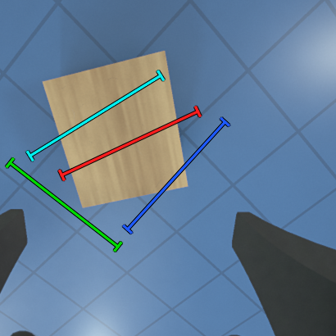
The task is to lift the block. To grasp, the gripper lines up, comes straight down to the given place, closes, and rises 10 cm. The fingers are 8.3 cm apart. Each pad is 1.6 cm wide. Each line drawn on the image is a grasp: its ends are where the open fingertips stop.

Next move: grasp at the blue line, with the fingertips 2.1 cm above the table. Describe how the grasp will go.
It slips out as the fingers close.
